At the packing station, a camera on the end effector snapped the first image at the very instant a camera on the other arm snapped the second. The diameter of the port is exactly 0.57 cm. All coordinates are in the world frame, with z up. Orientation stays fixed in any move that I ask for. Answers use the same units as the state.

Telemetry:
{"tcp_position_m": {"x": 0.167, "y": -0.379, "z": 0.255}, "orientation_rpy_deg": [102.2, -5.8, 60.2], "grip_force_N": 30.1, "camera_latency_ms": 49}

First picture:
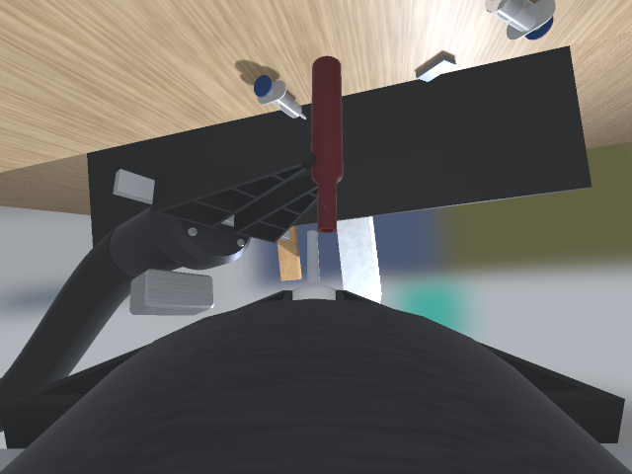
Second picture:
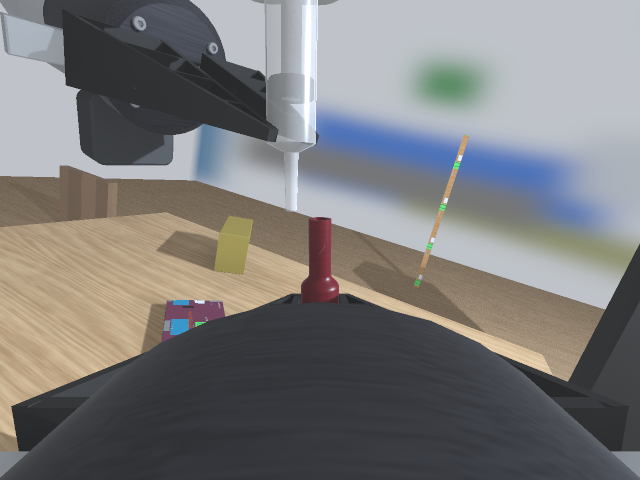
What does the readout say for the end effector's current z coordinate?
0.255 m
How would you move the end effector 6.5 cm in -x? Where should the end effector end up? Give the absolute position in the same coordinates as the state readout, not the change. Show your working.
Now at {"x": 0.167, "y": -0.379, "z": 0.255}
Move by {"x": -0.065, "y": 0.000, "z": 0.000}
x: 0.167 - 0.065 = 0.102
y: -0.379 + 0.000 = -0.379
z: 0.255 + 0.000 = 0.255
Answer: {"x": 0.102, "y": -0.379, "z": 0.255}
